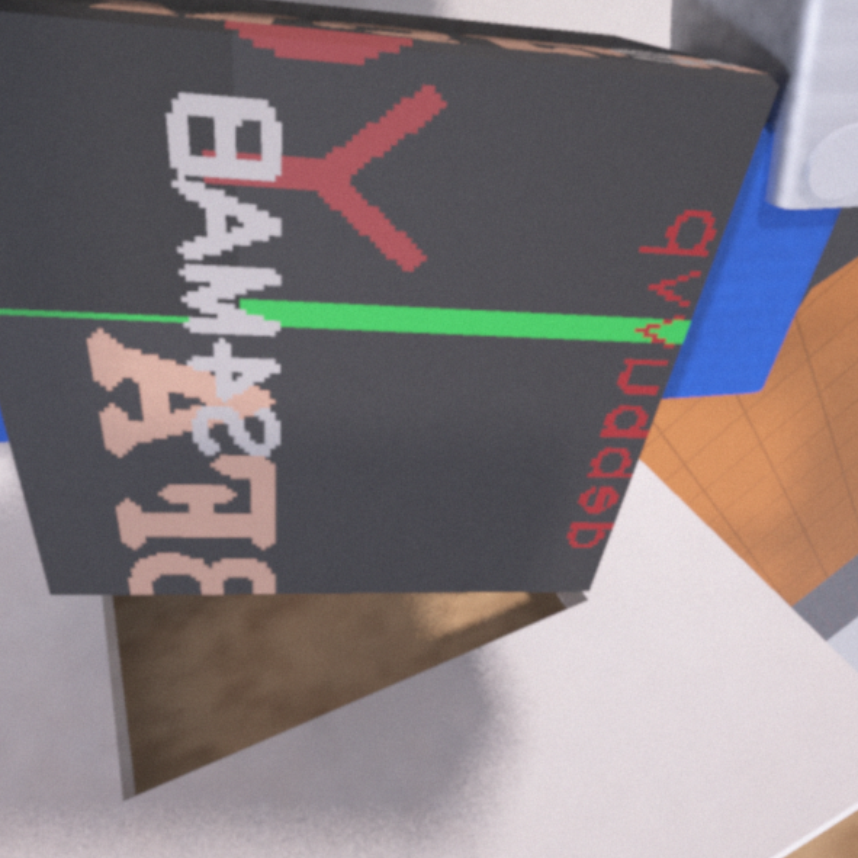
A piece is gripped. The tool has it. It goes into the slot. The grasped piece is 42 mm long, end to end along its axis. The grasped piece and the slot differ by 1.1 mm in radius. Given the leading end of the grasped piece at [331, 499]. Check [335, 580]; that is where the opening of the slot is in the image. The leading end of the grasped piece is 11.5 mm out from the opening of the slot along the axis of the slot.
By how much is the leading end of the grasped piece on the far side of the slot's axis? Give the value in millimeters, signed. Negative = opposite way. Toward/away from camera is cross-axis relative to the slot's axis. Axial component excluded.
1

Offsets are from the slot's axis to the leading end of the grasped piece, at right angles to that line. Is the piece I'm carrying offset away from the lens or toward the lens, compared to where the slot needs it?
It's offset away from the lens.

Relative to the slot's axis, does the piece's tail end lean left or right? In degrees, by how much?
Right, 7°

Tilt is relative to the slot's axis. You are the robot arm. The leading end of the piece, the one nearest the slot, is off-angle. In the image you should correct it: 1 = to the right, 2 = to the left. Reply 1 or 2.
1

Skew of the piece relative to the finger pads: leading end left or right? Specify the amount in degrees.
Left, 7°

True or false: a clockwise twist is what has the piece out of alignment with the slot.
True

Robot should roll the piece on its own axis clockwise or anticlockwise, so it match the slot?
anticlockwise

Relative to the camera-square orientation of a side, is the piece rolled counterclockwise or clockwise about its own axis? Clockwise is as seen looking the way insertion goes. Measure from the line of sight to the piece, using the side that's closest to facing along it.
Counterclockwise

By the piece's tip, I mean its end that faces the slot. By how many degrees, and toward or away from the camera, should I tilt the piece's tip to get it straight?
6 degrees, away from the camera.

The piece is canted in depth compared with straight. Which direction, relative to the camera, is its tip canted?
Toward the camera

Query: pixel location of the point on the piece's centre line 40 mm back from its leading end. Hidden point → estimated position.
[358, 48]

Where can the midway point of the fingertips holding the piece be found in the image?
[353, 364]

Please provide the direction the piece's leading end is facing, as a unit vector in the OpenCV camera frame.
[-0.09, 0.84, 0.53]

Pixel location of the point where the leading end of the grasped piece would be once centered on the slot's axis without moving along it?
[327, 510]

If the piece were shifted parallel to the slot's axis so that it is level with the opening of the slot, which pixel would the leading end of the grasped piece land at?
[339, 569]

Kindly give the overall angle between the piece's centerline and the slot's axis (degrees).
9°
